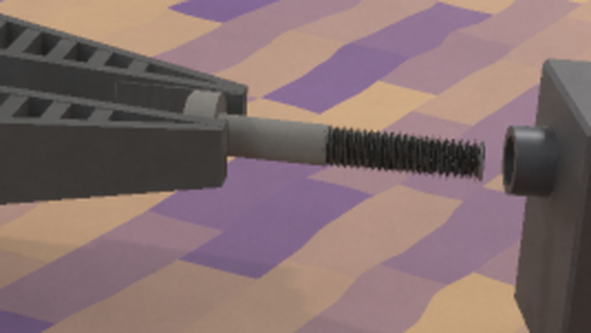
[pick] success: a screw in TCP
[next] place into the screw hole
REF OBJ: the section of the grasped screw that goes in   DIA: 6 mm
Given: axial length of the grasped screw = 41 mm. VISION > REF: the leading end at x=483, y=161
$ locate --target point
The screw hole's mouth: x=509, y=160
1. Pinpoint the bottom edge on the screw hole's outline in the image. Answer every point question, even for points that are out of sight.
x=508, y=185
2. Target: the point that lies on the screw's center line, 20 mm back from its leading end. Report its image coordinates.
x=341, y=146
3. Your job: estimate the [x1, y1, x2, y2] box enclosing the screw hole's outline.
[504, 135, 514, 185]
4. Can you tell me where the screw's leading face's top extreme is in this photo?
x=485, y=140
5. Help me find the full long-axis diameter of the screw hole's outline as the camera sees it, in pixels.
50
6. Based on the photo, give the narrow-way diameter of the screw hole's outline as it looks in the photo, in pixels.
10
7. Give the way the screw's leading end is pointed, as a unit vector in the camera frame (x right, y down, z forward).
[0.99, 0.10, 0.05]
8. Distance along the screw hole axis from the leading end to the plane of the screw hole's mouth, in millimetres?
3.9 mm
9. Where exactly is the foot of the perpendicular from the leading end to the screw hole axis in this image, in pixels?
x=481, y=158
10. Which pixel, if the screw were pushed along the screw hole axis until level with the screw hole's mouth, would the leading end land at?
x=511, y=163
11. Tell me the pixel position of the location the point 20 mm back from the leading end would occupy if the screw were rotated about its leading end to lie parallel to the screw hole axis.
x=340, y=153
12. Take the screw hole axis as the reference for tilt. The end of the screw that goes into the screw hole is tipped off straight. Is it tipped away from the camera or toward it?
toward
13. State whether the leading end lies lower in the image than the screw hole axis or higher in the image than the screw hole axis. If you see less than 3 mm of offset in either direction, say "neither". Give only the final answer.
neither
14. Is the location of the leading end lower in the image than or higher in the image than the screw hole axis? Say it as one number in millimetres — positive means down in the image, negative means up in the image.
0.4
